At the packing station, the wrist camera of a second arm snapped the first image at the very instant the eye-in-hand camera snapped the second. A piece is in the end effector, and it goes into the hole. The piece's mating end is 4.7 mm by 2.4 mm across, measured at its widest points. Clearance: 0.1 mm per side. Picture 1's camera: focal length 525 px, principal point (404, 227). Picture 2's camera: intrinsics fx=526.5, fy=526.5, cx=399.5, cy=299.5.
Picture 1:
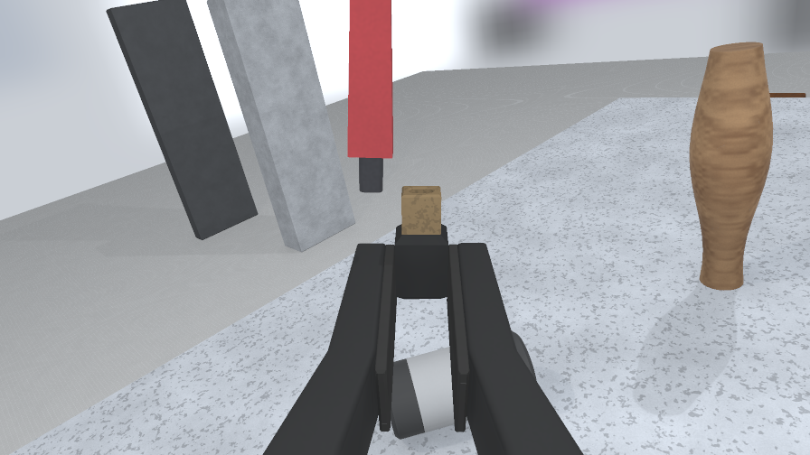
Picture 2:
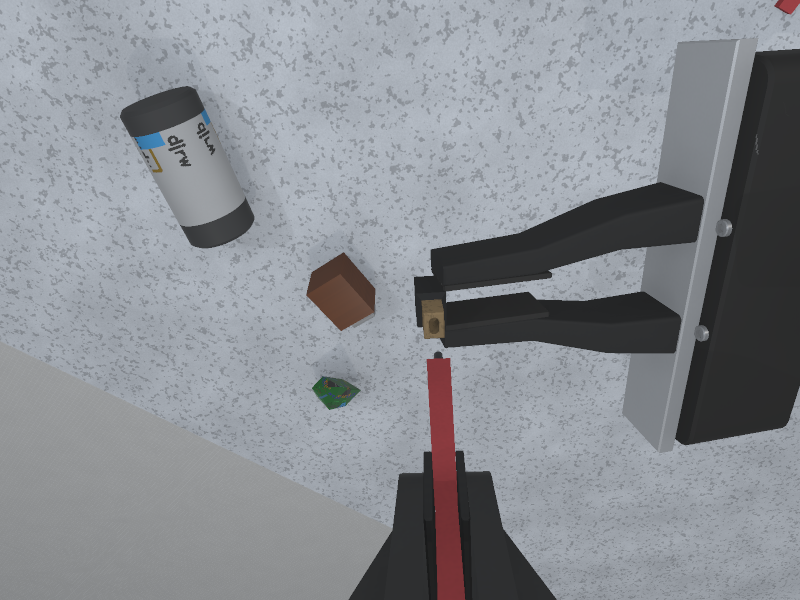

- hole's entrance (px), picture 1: (421, 190)
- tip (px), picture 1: (371, 190)
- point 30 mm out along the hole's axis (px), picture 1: (420, 30)
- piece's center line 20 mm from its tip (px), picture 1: (371, 87)
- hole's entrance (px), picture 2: (434, 326)
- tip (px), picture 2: (438, 358)
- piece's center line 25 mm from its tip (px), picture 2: (441, 411)
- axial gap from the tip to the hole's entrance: 0.3 mm
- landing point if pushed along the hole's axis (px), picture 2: (438, 357)
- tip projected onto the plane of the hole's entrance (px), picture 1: (371, 192)
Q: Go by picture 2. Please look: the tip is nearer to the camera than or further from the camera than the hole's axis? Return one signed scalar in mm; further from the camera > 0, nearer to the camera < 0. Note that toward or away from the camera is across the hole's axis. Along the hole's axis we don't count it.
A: 10.0
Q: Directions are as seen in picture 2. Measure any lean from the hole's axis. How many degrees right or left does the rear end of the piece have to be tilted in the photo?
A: 3° right.
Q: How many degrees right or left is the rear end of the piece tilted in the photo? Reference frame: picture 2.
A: 3° left.
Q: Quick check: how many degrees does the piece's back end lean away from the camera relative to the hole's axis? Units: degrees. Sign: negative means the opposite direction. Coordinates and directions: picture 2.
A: -3
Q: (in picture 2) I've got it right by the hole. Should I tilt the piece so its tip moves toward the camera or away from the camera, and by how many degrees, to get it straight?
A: Tip toward the camera, 3°
